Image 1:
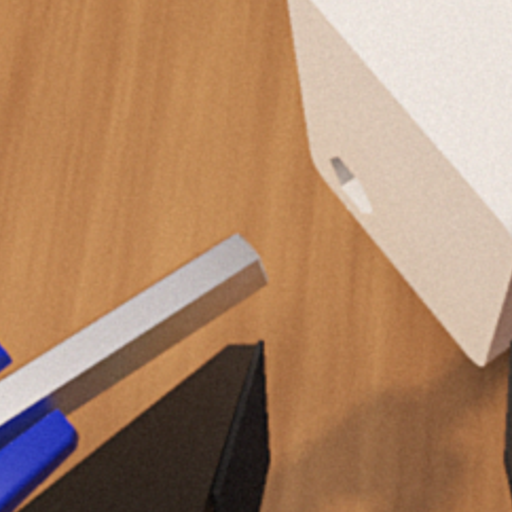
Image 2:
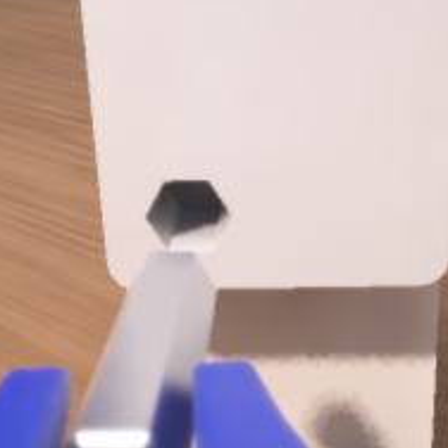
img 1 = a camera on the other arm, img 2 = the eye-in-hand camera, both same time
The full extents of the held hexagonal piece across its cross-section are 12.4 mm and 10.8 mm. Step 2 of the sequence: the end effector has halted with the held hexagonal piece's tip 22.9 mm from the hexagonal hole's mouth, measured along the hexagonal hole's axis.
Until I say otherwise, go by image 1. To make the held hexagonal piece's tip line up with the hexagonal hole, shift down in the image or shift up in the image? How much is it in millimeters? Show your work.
Tip at (251, 257), hexagonal hole at (351, 185)
Gap along the axis ≈ 22.9 mm
Pushed straight in, it lands at (350, 189)
Its miss has a component of 2.9 px down in the image
Scale that way ≈ 5.44 px/mm
Offset = 2.9 / 5.44 = 0.5 mm
So: up, 0.5 mm
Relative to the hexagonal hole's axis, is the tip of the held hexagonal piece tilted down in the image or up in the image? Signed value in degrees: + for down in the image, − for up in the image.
2
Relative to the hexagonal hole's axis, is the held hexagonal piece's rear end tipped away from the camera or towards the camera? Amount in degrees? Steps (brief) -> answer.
If it were straight, the held hexagonal piece would be seen about 83° from end-on
It's seen about 74° from end-on
Its rear end leans 83 - 74 = 9° towards the camera, so its tip points away from the camera
So: towards, 9°
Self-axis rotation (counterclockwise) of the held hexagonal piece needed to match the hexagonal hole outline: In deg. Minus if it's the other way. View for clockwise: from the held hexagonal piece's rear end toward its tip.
1
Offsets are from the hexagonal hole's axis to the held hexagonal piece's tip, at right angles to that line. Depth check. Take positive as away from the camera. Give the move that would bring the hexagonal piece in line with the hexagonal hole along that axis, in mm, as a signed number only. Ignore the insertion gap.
-1.7
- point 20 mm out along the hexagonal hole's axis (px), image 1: (263, 245)
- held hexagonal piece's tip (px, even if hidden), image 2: (173, 287)
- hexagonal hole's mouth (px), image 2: (188, 216)
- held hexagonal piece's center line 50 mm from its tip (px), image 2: (134, 424)
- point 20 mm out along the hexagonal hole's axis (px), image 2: (175, 267)
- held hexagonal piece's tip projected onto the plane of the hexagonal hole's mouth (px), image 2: (188, 227)
